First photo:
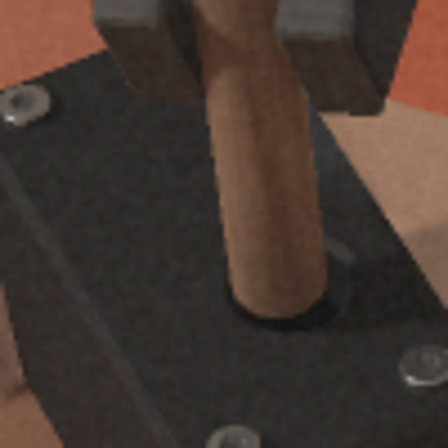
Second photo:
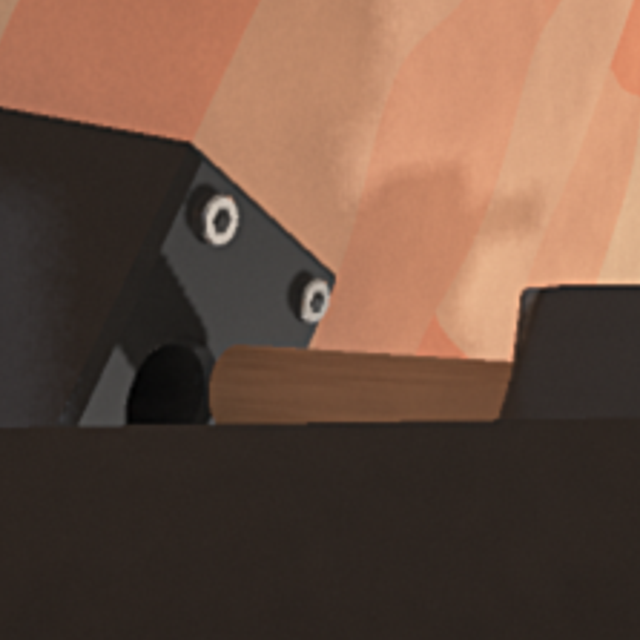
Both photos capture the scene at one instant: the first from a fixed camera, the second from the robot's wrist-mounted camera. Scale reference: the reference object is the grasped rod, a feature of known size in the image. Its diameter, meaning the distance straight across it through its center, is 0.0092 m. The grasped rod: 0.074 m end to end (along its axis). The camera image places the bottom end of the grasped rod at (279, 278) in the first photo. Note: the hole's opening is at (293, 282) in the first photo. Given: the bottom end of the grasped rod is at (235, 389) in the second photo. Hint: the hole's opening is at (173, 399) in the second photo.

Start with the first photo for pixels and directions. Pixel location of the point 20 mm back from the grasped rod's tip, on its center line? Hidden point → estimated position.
(263, 159)
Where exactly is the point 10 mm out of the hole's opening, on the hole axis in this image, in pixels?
(280, 211)
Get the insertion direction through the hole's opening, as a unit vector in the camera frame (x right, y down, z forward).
[0.07, 0.59, 0.80]
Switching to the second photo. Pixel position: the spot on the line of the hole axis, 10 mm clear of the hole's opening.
(254, 422)
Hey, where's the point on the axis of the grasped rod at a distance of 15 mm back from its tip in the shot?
(368, 398)
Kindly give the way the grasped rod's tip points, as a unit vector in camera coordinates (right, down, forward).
[-0.96, -0.05, 0.27]
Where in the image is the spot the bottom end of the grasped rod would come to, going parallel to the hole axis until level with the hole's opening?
(198, 379)
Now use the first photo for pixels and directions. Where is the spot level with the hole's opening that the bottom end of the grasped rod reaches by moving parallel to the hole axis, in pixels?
(285, 311)
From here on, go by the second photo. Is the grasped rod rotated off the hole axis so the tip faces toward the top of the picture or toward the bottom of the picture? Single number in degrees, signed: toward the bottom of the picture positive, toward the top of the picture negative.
+9
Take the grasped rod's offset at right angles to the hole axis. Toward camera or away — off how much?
2.7 mm away from the camera.
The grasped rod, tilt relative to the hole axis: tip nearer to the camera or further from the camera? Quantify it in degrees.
3 degrees nearer
